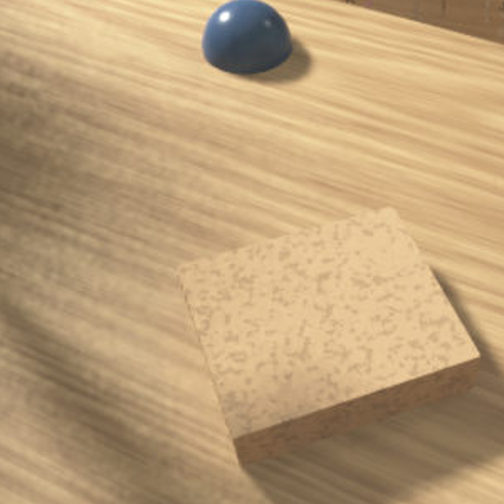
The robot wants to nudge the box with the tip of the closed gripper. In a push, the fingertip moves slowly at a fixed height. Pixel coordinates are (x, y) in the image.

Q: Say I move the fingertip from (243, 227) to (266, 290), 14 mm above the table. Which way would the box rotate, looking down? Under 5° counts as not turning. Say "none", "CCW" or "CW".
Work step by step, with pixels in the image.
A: In the image, it goes mostly down.
The center of mass is at (322, 326).
The push's line passes left of the center of mass.
Pushing down, left of the center of mass, turns it counterclockwise.
Answer: CCW
